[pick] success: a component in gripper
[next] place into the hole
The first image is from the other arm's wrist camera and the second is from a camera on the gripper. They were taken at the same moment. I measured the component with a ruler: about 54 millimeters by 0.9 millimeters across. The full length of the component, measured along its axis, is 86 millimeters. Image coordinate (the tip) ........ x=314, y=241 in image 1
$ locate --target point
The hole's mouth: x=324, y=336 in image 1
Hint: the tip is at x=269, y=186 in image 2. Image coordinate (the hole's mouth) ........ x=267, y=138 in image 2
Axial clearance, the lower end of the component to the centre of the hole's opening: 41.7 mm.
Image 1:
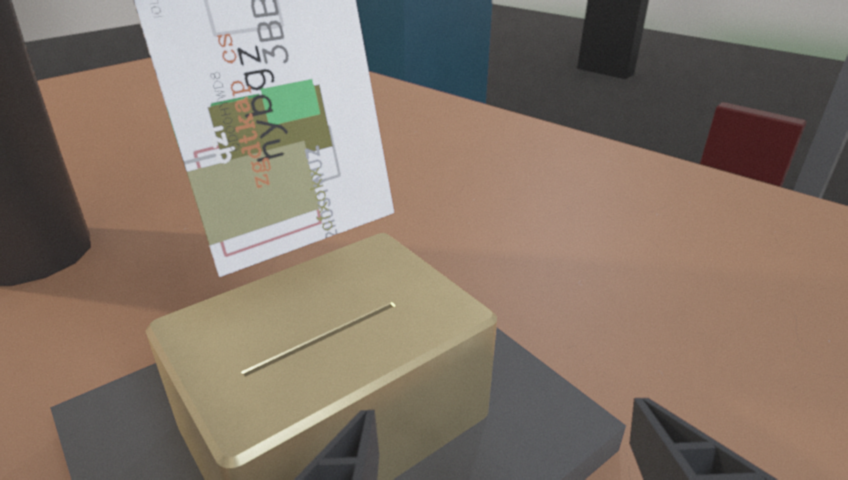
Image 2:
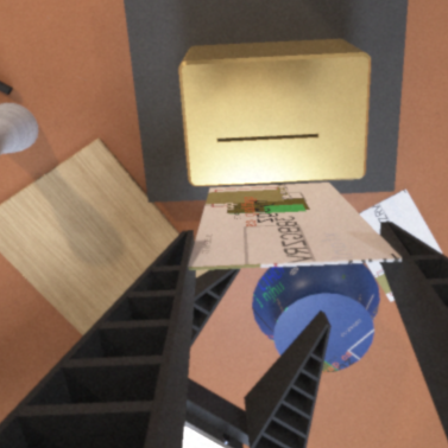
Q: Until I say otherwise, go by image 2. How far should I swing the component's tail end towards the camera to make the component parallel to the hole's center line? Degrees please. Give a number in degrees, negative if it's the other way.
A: -15
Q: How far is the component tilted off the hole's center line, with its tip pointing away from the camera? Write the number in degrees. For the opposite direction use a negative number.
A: 15
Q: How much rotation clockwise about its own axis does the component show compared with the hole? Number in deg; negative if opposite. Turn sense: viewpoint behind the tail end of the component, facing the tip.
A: 0
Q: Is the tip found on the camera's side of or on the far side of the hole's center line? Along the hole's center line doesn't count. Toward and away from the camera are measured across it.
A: far side
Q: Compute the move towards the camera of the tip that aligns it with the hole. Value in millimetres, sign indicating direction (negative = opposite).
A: 6.3
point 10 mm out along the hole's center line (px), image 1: x=321, y=313
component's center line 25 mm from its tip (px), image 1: x=293, y=154
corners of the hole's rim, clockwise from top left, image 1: x=243, y=371, x=390, y=303, x=393, y=306, x=246, y=375
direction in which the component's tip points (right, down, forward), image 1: [0.15, 0.92, 0.35]
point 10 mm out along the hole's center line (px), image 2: x=269, y=145
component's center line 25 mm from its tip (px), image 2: x=274, y=200
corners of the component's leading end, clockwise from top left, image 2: x=213, y=187, x=325, y=182, x=325, y=184, x=213, y=189
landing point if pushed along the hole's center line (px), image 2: x=263, y=149
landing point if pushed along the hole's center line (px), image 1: x=326, y=351
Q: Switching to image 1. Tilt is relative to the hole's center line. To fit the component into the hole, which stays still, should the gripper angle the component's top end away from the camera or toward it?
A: Angle the top end 14 degrees toward the camera.
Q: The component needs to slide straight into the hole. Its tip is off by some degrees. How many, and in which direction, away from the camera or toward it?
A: 14 degrees, toward the camera.
